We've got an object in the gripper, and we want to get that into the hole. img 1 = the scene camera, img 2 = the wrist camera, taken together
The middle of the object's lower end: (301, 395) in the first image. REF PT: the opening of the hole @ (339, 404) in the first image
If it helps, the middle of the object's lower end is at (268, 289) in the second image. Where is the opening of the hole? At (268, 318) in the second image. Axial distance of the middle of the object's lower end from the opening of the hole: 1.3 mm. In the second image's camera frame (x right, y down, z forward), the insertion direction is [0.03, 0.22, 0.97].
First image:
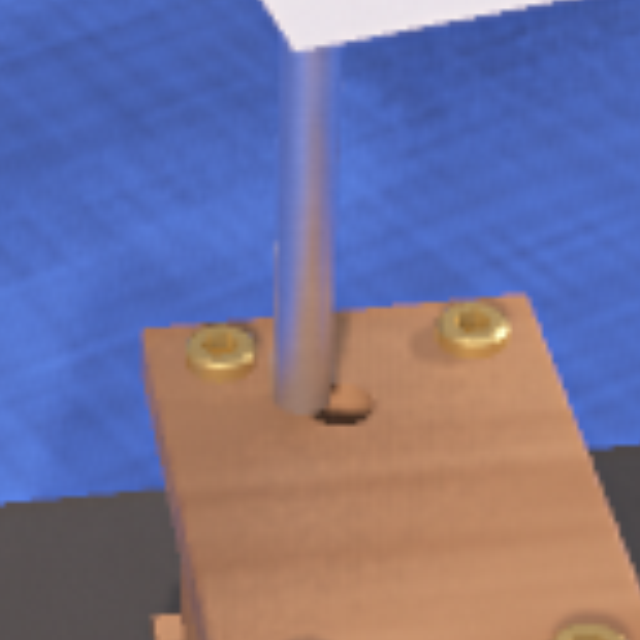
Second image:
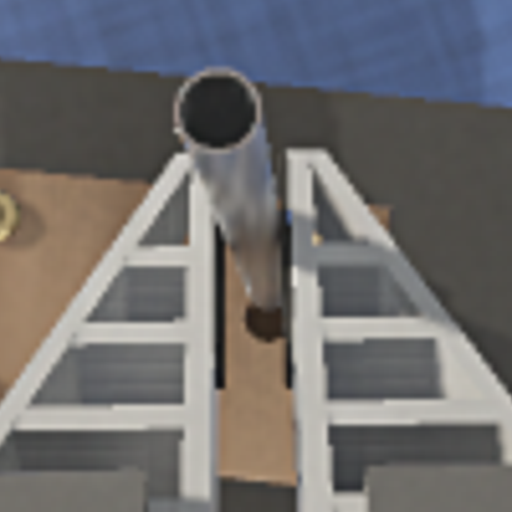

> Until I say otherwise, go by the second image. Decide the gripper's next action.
Shift the object 3.0 mm toward the bottom of the picture. Then slide it straight in.
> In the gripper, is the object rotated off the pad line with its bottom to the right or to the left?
Right
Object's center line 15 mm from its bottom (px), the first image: (305, 233)
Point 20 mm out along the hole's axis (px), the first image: (338, 186)
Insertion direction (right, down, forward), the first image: [0.07, 0.86, 0.50]
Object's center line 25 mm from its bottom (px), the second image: (259, 257)
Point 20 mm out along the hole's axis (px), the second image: (263, 291)
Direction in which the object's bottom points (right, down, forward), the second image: [0.04, 0.19, 0.98]
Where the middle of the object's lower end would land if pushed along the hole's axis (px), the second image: (269, 290)
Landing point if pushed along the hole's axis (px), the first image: (301, 409)
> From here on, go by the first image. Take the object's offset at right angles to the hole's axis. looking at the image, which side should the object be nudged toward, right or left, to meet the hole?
right
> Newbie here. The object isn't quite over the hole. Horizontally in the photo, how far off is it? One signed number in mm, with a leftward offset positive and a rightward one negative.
+2.9 mm
